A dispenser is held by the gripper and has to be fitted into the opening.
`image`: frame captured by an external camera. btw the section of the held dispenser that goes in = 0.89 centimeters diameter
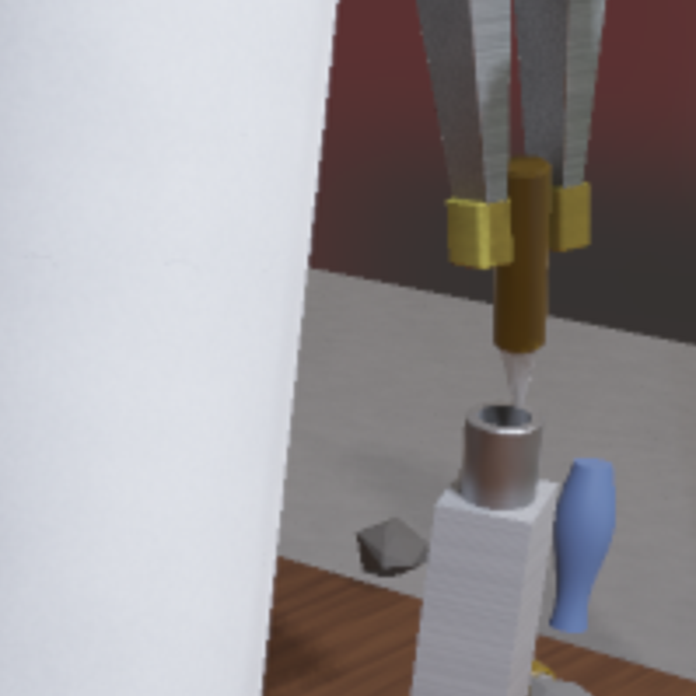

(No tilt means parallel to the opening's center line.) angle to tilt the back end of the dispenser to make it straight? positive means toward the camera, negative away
-5°
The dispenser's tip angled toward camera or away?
away
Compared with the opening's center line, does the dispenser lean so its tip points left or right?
right
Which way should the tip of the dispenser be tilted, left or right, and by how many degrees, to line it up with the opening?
Left, 4 degrees
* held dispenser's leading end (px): (517, 407)
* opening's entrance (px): (504, 416)
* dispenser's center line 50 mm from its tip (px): (522, 207)
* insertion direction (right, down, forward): [0.01, 0.88, 0.48]
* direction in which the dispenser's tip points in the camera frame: [0.09, 0.83, 0.55]
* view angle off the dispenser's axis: 61 degrees
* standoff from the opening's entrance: 1 mm
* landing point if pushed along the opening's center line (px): (517, 412)
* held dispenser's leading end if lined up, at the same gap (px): (505, 410)
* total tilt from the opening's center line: 6 degrees
